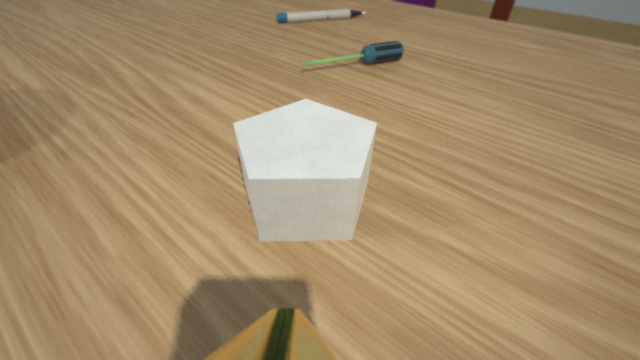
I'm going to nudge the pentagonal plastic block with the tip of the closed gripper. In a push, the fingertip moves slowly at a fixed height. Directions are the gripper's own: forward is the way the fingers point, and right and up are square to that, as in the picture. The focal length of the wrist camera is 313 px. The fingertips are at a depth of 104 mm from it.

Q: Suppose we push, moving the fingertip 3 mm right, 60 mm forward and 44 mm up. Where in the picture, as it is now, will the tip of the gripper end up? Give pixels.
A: (306, 170)

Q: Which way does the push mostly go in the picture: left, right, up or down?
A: up

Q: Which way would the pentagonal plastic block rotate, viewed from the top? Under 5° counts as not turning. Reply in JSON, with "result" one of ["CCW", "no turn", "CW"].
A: {"result": "no turn"}
